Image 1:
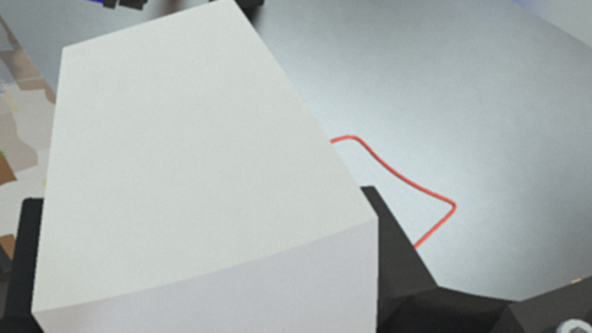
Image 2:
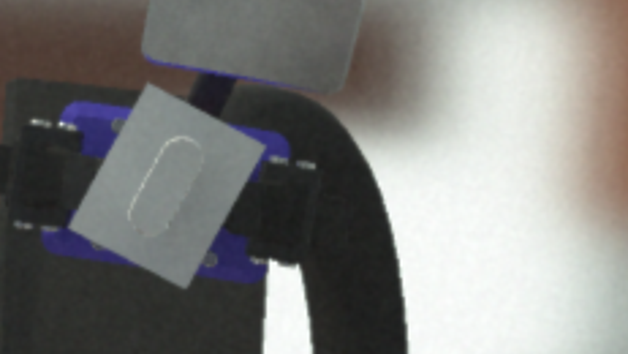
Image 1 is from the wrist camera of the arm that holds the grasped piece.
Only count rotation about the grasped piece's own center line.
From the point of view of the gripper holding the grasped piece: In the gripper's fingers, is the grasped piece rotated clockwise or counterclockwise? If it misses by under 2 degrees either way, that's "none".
counterclockwise

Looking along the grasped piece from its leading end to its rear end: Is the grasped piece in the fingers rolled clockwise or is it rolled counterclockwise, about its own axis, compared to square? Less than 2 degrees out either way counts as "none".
clockwise

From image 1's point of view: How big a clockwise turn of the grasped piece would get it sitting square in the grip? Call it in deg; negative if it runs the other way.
19
